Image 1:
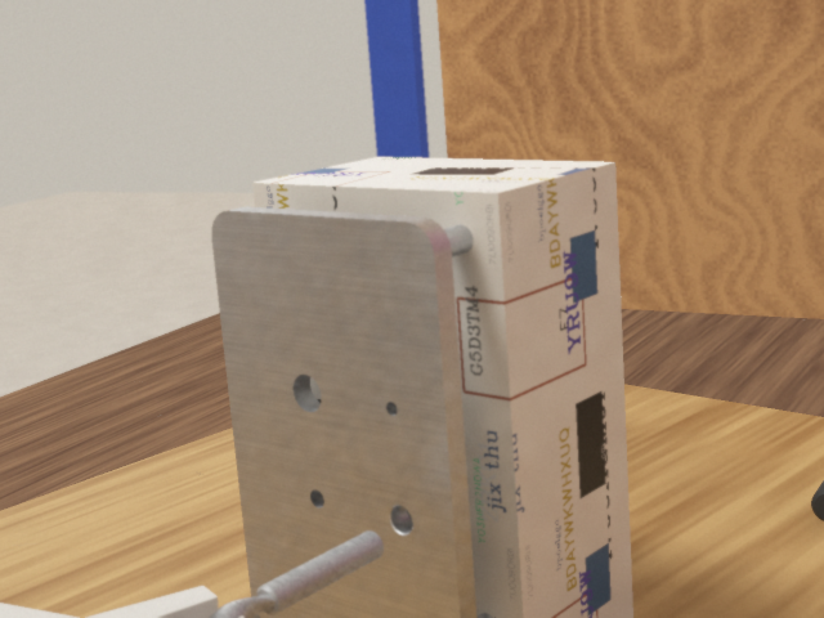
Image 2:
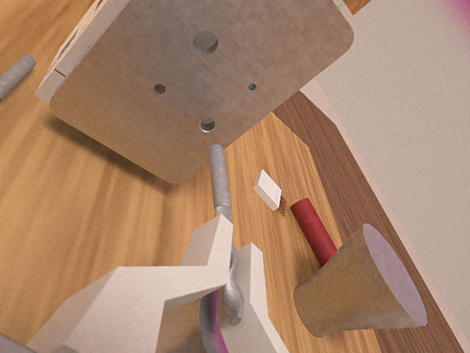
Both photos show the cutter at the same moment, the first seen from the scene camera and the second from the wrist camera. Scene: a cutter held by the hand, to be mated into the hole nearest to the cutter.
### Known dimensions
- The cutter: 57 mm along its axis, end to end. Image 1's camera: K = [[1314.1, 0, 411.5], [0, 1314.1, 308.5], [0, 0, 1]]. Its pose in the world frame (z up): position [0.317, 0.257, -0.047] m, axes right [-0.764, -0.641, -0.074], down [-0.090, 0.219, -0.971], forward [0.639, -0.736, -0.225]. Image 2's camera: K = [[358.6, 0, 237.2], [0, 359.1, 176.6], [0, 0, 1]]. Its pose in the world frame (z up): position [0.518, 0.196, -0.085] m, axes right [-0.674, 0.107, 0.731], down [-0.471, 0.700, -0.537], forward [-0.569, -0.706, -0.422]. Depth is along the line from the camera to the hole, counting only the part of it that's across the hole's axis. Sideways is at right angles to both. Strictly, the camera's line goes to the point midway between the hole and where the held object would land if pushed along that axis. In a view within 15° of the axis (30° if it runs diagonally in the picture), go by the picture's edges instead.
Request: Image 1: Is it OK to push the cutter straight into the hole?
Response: Not yet. Move the cutter 1.5 mm toward the top of the picture and 2.6 mm further from the camera. Then guide it straight in.

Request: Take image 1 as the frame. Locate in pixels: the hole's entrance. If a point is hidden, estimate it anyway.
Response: (400, 520)

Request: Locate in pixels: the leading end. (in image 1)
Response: (374, 543)

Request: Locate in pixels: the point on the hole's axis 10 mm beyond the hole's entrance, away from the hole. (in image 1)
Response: (362, 539)

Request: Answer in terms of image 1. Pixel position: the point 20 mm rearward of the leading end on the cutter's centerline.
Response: (291, 587)

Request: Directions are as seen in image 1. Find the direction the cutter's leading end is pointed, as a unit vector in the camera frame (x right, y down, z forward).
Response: [0.63, -0.21, 0.75]

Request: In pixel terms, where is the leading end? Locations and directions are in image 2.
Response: (215, 149)

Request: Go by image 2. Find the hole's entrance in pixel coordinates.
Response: (207, 125)

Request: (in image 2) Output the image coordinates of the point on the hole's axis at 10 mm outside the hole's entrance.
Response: (208, 144)

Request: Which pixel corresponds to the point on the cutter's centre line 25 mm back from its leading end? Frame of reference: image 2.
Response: (222, 207)

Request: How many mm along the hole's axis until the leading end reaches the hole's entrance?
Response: 10.3 mm

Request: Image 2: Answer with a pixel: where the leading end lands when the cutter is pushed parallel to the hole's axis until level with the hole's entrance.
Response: (213, 130)

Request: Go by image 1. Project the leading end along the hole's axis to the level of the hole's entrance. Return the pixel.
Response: (413, 522)

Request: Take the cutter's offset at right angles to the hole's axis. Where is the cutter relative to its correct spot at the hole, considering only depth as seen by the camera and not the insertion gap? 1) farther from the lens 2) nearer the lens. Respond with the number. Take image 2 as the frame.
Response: 1
